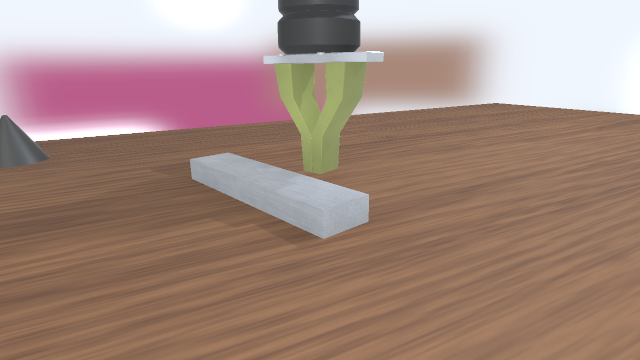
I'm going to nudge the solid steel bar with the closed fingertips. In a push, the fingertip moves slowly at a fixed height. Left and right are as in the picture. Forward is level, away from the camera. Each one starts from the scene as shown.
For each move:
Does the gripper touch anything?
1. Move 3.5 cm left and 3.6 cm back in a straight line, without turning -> Yes.
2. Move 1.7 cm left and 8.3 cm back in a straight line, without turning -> Yes.
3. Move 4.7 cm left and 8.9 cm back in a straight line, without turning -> Yes.
